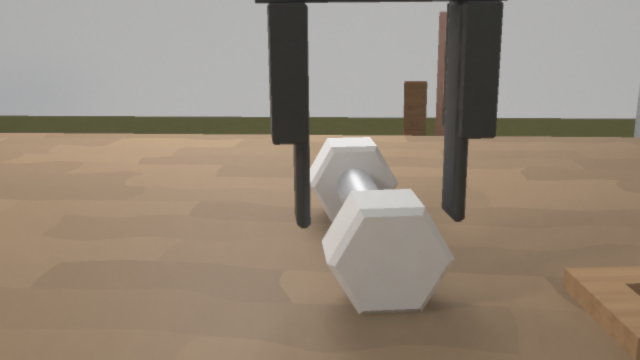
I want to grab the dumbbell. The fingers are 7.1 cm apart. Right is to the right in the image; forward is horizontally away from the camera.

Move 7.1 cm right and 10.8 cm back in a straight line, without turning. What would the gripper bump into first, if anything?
The dumbbell
